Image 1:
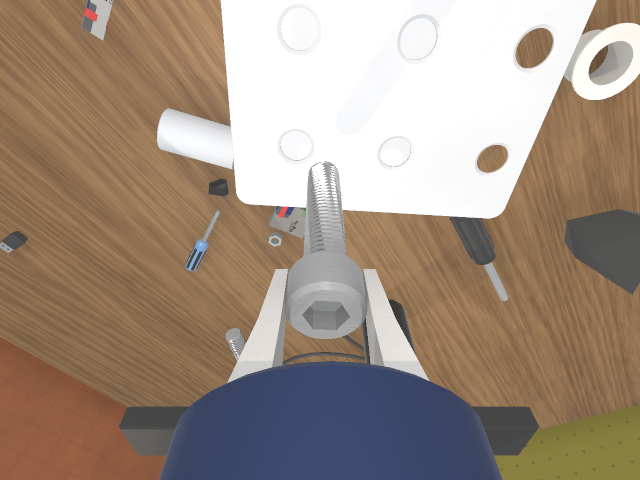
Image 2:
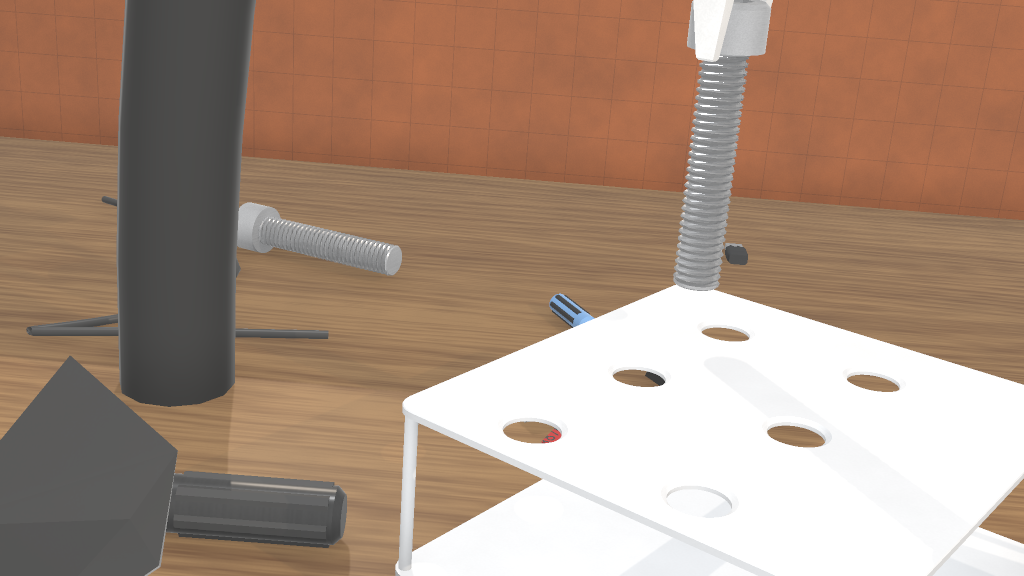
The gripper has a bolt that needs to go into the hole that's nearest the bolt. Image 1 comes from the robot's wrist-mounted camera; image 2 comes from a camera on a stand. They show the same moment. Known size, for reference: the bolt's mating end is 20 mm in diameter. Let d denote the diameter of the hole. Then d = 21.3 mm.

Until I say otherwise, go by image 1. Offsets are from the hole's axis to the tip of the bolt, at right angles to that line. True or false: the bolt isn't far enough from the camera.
False
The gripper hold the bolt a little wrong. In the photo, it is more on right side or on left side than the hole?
Right side
